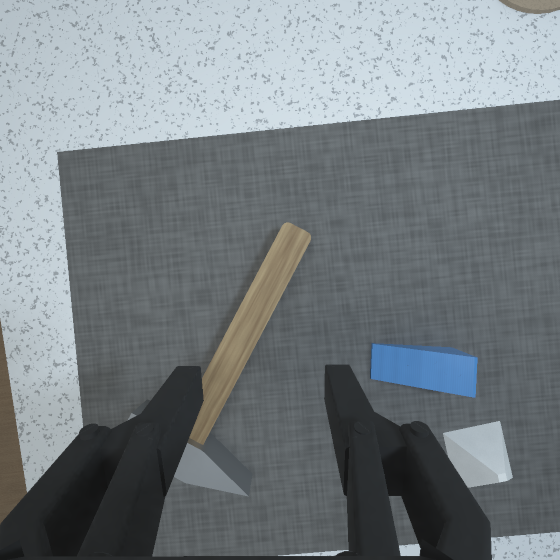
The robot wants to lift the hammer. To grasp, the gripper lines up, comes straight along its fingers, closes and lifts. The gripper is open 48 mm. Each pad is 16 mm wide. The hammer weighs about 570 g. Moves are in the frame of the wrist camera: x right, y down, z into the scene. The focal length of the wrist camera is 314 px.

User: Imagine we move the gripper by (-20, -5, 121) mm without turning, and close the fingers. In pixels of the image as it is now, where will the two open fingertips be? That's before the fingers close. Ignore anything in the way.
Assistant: (215, 326) and (276, 325)

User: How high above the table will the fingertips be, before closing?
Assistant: 21 mm

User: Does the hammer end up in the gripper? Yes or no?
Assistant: No
